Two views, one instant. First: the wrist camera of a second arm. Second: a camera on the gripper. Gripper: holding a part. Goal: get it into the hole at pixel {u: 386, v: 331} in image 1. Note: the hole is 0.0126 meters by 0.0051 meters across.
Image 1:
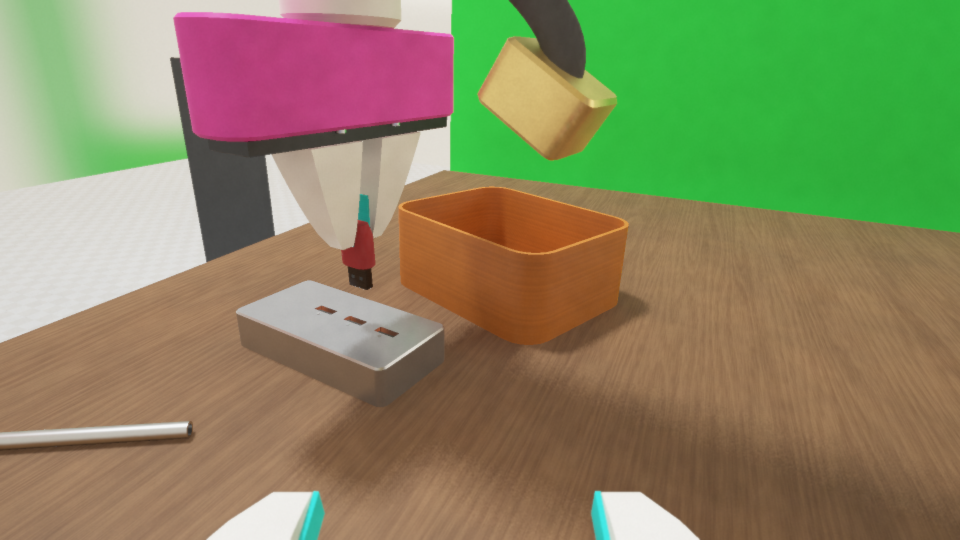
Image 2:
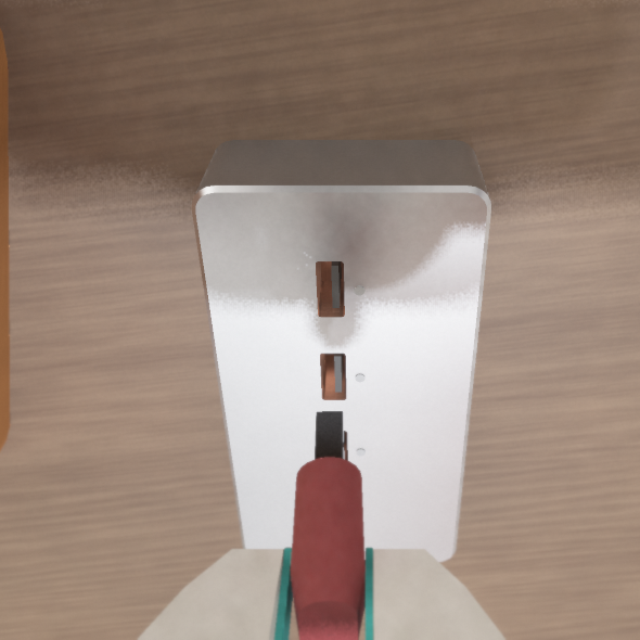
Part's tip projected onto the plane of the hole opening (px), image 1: (363, 324)
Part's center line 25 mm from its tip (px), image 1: (356, 239)
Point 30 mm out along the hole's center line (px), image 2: (321, 405)
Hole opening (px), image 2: (330, 289)
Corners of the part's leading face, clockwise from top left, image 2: (315, 410), (343, 409), (344, 459), (318, 459)
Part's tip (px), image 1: (361, 286)
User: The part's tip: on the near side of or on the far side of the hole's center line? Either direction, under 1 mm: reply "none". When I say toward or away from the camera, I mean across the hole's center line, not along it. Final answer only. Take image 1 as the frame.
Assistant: Far side
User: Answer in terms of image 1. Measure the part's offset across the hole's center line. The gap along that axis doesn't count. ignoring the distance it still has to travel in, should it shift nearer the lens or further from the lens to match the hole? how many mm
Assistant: nearer the lens, 10.0 mm
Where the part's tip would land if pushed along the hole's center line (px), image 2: (335, 352)
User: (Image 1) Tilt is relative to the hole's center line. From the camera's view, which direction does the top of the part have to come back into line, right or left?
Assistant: Right
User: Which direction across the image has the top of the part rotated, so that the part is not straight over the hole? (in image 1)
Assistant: Left
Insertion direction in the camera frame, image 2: [0.00, -0.53, 0.85]
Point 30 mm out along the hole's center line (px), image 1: (384, 277)
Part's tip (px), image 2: (330, 435)
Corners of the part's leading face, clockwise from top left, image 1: (349, 285), (355, 281), (373, 287), (367, 290)
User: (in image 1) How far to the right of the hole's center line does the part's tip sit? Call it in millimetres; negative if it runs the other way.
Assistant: -11.4
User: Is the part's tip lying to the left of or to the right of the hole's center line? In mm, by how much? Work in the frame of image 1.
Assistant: Left, 11.4 mm
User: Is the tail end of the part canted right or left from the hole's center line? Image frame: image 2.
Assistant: Right
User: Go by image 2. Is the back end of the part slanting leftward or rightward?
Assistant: It slants rightward.
